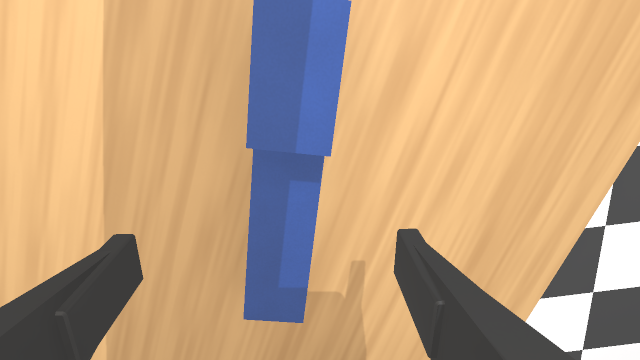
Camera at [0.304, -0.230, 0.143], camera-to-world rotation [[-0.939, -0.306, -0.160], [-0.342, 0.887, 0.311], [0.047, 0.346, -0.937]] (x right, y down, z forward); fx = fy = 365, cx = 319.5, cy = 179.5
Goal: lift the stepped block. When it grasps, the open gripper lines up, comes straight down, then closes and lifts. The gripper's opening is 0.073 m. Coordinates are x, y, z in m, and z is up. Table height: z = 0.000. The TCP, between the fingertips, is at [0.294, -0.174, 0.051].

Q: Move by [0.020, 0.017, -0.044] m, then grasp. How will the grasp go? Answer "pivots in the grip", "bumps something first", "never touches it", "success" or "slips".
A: bumps something first

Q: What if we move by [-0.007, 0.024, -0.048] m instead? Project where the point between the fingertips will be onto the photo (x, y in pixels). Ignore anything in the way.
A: [276, 246]

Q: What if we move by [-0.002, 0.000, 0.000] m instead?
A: [277, 256]
